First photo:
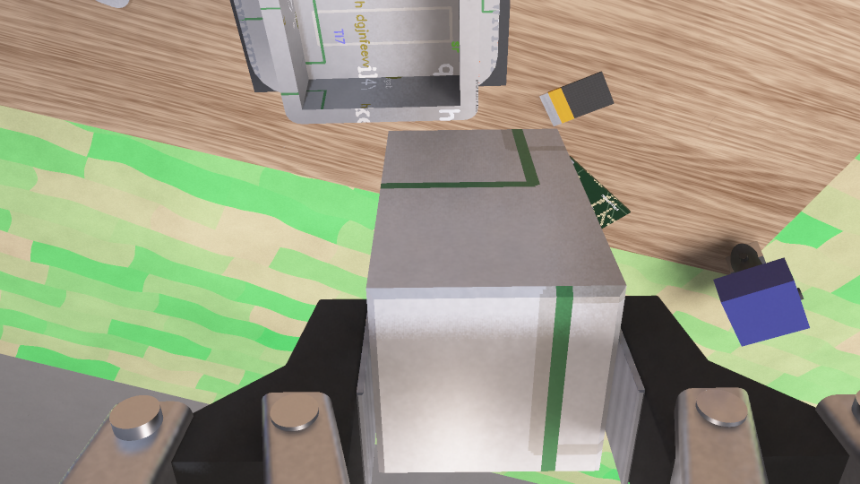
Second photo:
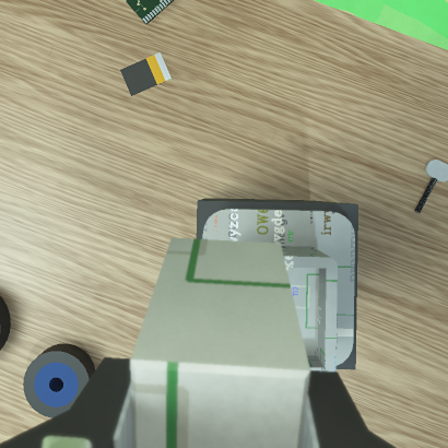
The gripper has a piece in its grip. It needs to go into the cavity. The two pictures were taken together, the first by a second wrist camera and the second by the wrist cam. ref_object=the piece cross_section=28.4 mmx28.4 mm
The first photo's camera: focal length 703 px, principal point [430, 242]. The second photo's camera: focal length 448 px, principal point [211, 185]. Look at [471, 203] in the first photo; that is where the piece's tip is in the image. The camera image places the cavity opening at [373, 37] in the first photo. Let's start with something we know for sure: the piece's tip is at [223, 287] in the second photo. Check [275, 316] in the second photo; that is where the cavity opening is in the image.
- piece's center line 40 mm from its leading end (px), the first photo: [486, 340]
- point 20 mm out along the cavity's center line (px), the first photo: [365, 100]
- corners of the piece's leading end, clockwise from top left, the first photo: [394, 133], [550, 131], [540, 265], [399, 267]
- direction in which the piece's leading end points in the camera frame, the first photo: [0.00, -0.49, 0.87]
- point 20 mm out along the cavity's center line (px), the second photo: [284, 335]
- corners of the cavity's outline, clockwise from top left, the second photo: [227, 265], [326, 268], [324, 367], [225, 365]
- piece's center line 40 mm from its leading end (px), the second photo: [218, 396]
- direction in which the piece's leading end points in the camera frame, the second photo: [0.05, -0.29, 0.95]
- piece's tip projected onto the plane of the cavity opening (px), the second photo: [223, 268]
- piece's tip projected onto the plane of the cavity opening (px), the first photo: [467, 101]
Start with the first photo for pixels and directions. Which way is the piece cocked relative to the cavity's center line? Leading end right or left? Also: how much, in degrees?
0°
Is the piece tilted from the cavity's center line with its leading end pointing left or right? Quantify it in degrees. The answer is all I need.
0°
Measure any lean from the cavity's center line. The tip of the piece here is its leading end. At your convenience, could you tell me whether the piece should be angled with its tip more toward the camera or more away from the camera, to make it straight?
Toward
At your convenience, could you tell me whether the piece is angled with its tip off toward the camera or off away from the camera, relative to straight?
Away
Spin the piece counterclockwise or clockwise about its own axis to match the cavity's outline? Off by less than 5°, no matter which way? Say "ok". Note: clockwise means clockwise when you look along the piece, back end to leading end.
ok
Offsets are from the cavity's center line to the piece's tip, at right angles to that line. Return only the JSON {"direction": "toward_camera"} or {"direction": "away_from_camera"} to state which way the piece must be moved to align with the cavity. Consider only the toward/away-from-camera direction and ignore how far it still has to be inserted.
{"direction": "toward_camera"}
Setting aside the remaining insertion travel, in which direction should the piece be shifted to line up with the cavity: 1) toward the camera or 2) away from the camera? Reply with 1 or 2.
1
